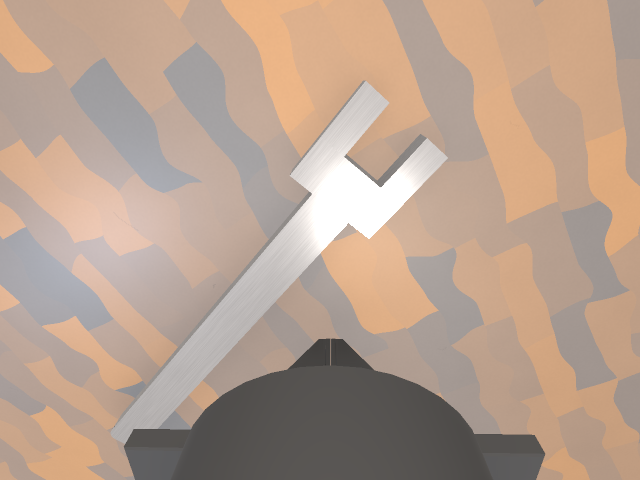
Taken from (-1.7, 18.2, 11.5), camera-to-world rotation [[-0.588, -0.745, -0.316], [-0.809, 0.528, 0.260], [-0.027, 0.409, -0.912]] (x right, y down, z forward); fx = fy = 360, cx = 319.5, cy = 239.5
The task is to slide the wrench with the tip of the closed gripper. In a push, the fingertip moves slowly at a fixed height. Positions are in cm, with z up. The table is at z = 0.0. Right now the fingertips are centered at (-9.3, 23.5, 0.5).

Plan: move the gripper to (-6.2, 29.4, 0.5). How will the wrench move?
It slides, and turns clockwise by about 15° (seen from above).

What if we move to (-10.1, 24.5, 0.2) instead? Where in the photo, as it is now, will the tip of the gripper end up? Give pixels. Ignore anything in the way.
(324, 361)

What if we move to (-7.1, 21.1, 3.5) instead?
(357, 325)

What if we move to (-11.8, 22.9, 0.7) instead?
(380, 380)

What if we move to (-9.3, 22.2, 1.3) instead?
(361, 340)
